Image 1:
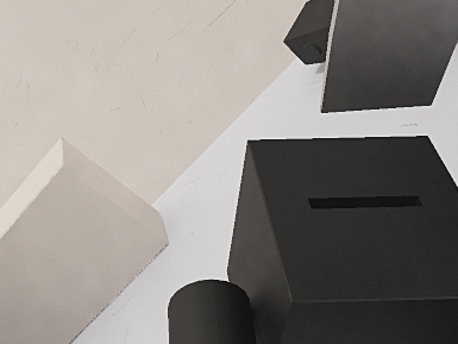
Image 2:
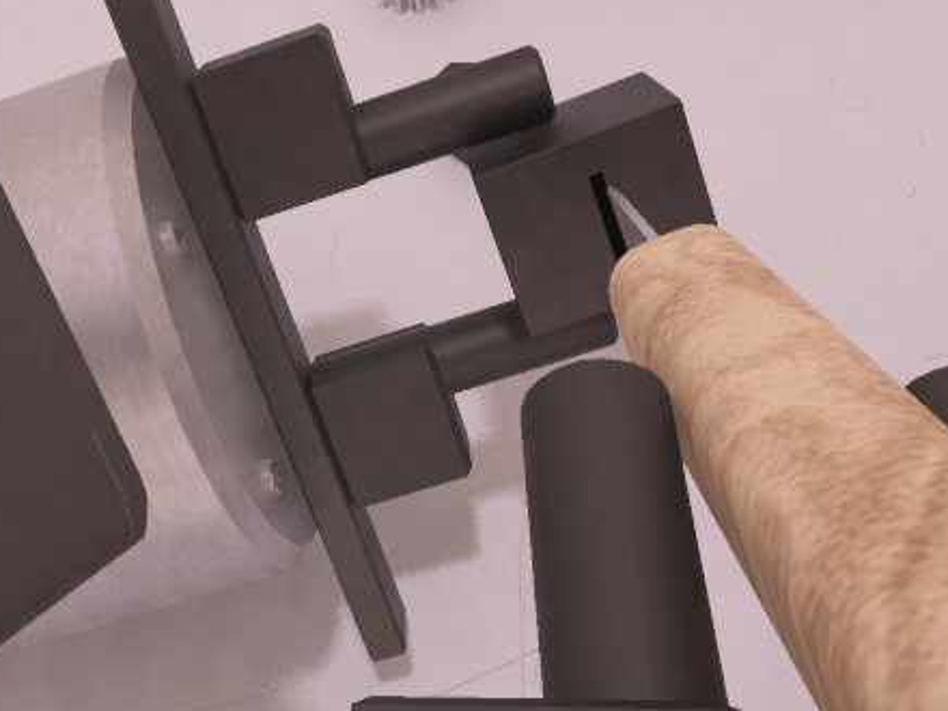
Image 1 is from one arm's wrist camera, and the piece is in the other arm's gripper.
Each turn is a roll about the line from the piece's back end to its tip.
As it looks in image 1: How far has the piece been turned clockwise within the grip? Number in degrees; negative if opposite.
-23

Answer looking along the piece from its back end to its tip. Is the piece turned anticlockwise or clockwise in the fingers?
Anticlockwise
